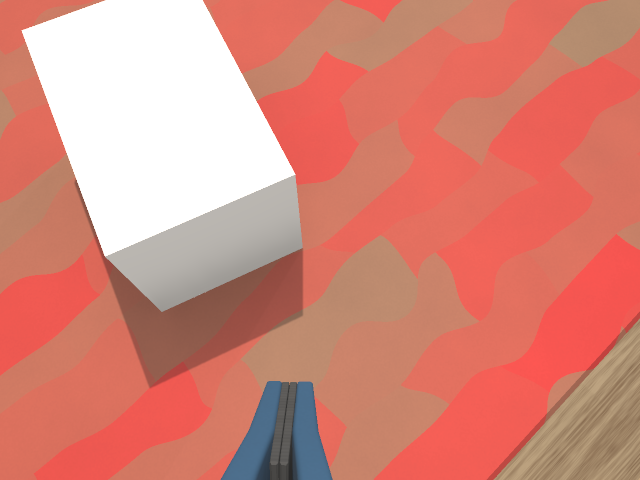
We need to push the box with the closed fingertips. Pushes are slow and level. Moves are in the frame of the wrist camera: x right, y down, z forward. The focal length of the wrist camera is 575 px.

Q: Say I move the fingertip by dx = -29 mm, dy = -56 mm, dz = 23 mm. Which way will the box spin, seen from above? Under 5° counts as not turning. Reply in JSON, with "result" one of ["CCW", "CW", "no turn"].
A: {"result": "no turn"}

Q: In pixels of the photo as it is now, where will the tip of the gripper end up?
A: (203, 212)

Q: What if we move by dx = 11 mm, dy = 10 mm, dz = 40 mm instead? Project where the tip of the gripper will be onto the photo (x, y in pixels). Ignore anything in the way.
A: (326, 405)

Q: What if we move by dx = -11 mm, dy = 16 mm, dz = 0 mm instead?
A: (249, 467)

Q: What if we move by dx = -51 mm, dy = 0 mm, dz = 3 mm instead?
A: (109, 406)
